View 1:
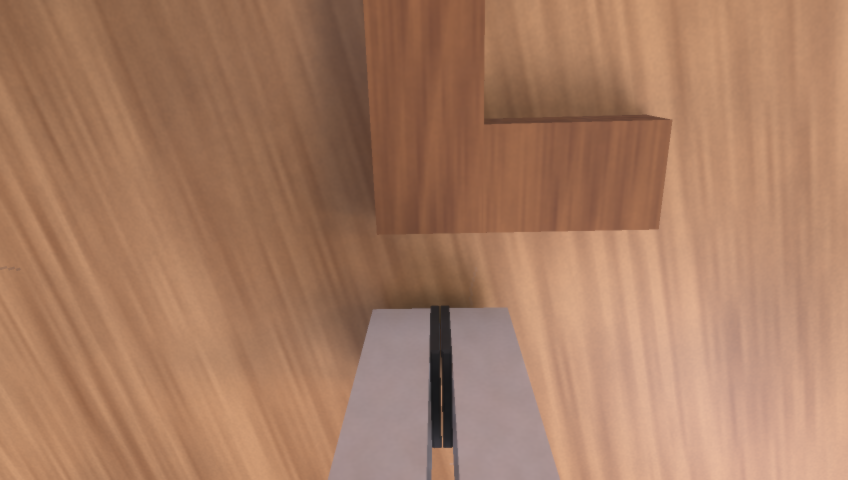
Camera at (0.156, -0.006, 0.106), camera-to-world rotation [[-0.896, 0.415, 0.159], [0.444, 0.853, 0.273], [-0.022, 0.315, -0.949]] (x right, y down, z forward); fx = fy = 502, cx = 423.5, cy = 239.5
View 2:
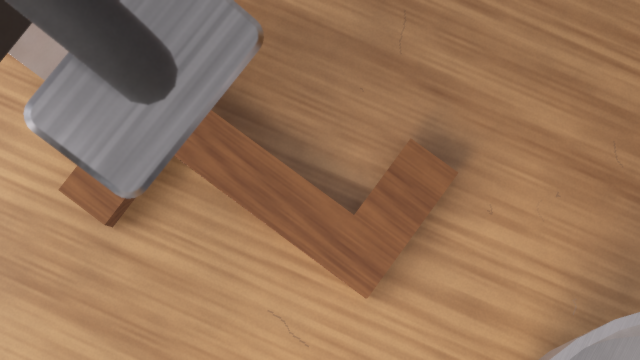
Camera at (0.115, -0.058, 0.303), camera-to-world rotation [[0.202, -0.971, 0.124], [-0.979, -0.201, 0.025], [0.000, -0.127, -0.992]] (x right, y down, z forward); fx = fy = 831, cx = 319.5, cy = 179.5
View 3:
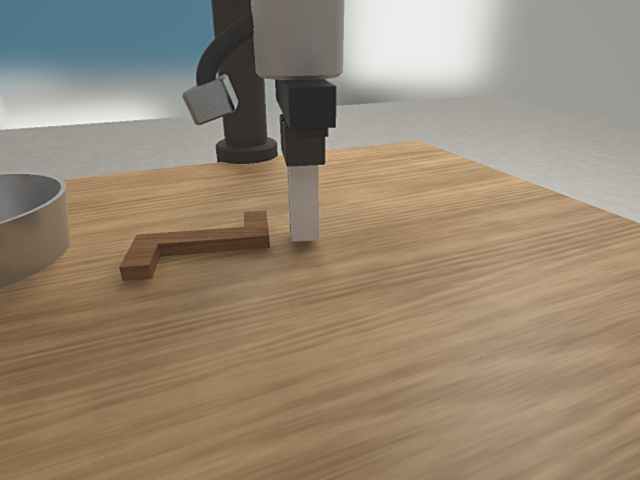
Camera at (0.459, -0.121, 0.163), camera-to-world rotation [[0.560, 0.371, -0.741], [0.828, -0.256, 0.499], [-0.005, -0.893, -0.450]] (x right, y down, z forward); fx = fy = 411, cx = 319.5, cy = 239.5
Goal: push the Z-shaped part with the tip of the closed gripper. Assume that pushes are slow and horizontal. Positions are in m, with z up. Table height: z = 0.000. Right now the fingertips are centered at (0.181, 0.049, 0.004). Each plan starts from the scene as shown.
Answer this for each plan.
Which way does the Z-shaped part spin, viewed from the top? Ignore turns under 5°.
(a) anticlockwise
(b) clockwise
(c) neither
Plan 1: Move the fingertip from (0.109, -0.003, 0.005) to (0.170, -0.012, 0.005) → b
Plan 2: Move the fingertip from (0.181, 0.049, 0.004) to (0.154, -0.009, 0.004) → c
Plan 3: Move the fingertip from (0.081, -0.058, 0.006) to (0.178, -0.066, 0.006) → a
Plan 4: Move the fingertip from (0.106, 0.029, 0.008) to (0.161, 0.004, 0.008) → b
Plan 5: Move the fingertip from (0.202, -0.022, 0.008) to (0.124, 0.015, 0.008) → a
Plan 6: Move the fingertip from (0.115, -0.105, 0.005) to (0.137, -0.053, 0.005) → c
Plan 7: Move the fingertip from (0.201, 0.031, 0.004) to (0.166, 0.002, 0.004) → a
